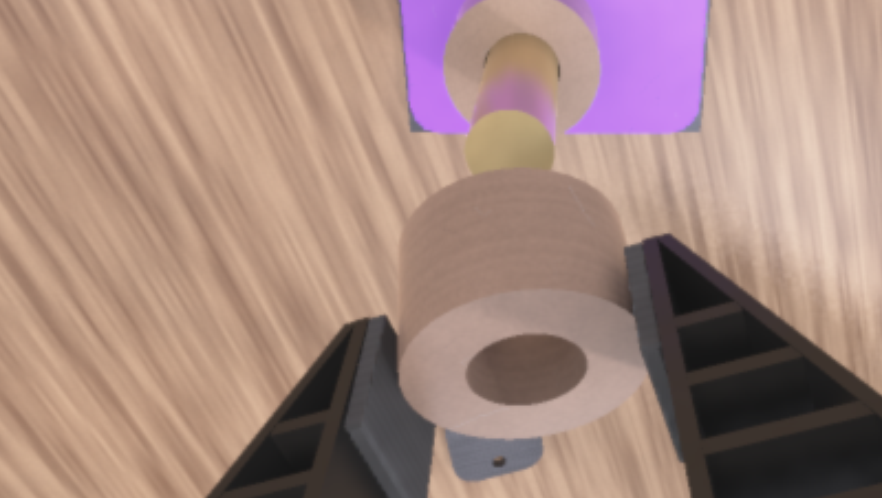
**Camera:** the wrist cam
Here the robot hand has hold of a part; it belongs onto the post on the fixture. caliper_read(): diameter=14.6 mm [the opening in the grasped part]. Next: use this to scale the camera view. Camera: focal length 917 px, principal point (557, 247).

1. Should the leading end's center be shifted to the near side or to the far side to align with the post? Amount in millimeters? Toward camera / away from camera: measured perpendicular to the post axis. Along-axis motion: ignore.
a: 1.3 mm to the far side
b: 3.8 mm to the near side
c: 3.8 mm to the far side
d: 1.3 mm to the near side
b
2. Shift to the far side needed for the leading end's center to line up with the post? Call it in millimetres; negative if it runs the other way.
-3.8
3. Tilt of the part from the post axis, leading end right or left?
left
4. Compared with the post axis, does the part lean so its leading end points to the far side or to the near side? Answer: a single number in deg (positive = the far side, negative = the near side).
-17
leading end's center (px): (512, 250)
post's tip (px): (509, 152)
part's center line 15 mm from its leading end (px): (523, 340)
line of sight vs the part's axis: 47°
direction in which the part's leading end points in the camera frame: [-0.12, -0.73, 0.67]
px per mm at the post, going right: 6.5
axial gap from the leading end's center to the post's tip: 23.4 mm
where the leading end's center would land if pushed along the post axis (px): (520, 176)
